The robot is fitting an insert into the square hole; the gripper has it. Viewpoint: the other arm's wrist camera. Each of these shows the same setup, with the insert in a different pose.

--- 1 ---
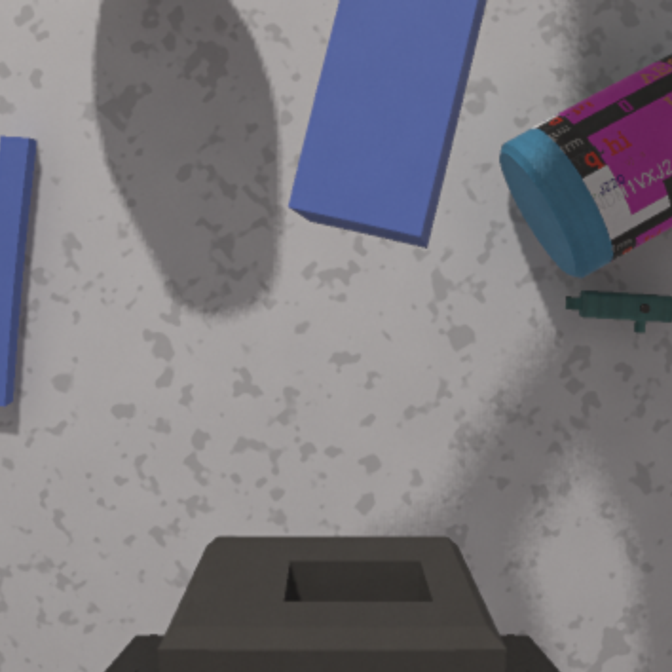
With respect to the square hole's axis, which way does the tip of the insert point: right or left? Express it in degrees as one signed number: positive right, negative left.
-13.3

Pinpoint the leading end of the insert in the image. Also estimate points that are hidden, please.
(361, 228)

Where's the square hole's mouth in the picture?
(356, 580)

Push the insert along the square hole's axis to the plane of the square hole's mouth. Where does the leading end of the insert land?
(360, 566)

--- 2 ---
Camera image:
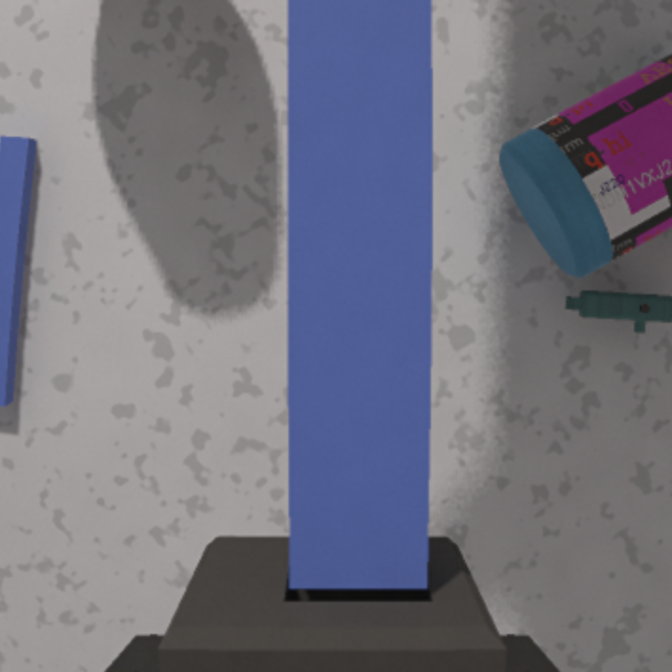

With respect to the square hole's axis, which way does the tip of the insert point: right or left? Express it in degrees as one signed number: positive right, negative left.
0.0

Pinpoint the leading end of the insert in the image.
(356, 569)

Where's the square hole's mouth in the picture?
(356, 580)

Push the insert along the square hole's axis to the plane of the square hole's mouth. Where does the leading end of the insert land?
(356, 580)

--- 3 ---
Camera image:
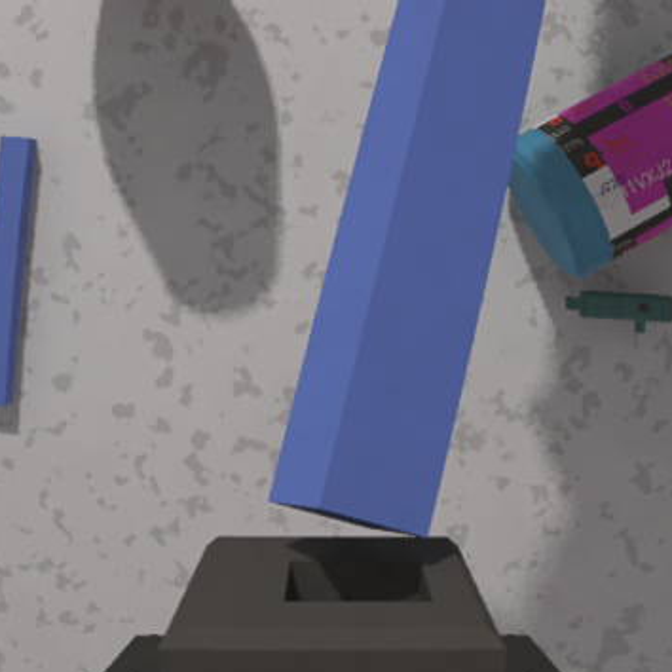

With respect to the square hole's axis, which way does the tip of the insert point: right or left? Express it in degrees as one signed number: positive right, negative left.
-13.4

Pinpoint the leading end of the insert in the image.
(345, 519)

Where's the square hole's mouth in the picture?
(356, 580)

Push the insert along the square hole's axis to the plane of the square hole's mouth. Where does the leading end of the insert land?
(345, 561)

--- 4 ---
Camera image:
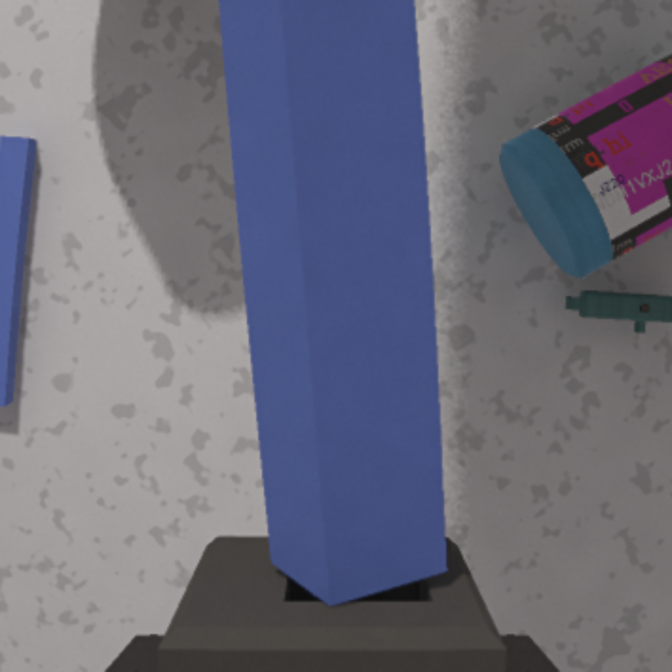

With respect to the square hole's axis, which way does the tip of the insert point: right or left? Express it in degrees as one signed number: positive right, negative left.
4.1

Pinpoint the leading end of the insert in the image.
(356, 567)

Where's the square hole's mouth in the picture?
(356, 580)

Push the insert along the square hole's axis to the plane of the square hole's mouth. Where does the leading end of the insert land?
(356, 580)

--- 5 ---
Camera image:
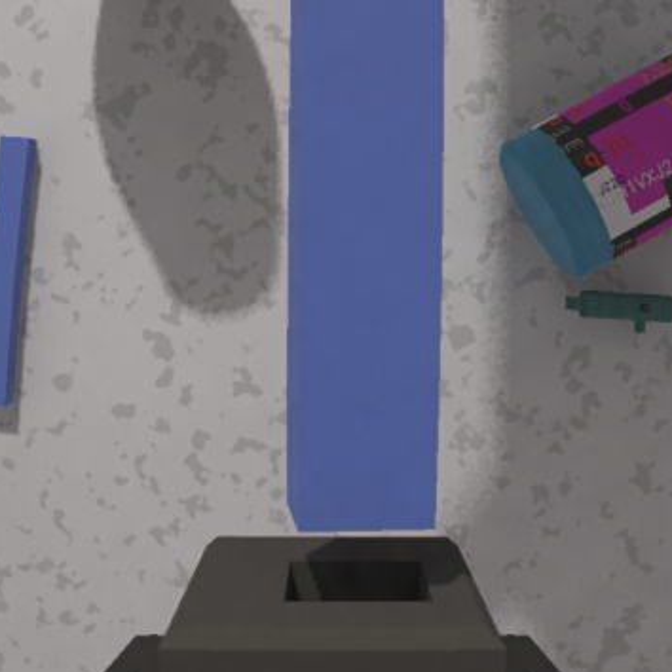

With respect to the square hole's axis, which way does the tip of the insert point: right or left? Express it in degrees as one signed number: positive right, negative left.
-0.6

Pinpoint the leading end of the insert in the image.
(357, 515)

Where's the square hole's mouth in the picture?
(356, 580)

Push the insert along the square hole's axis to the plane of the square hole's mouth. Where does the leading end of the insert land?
(356, 579)

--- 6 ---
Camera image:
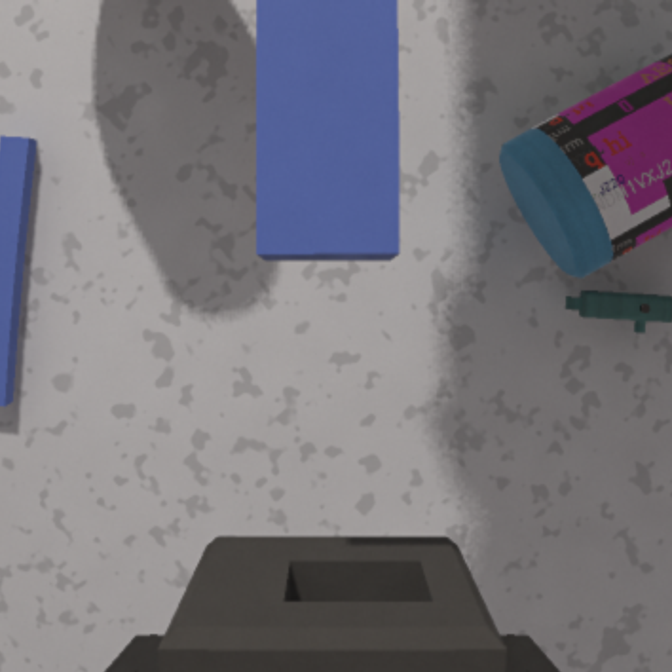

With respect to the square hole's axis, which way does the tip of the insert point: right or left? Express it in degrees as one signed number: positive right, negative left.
0.3

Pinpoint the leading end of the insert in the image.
(328, 257)

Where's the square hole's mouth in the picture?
(356, 580)

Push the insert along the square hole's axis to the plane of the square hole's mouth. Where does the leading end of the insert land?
(328, 576)

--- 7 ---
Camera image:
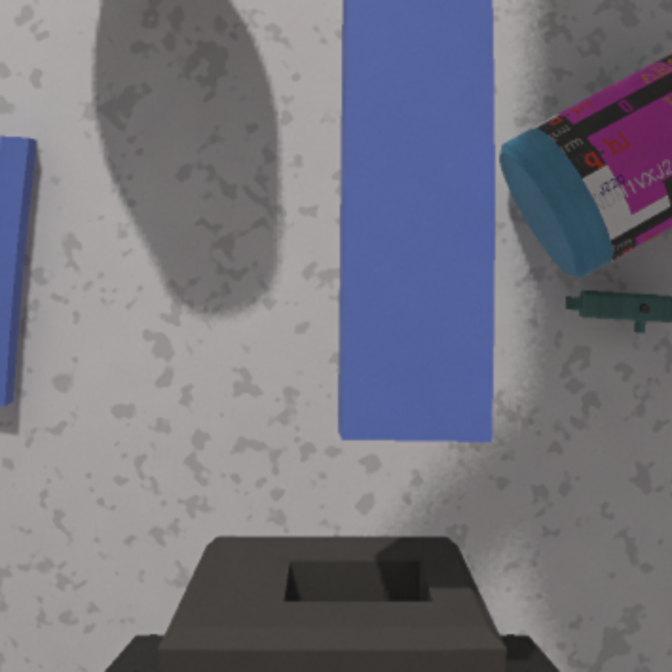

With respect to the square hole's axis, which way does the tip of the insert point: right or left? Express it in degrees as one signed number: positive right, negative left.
-0.4

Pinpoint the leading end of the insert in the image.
(410, 436)

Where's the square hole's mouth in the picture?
(356, 580)

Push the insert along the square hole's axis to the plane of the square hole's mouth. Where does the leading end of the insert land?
(407, 596)

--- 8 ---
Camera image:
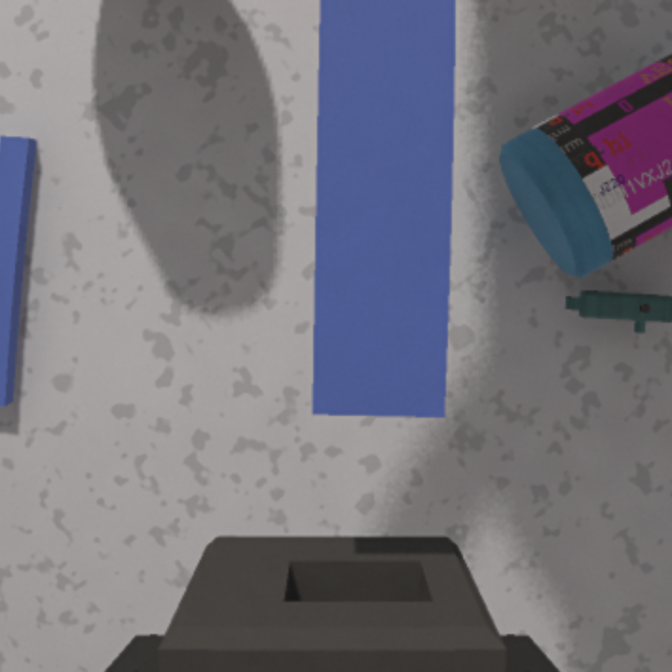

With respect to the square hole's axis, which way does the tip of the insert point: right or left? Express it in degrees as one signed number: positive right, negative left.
-1.2

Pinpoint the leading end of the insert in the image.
(375, 405)

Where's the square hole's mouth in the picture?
(356, 580)

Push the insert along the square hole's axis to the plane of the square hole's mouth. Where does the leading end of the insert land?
(374, 562)
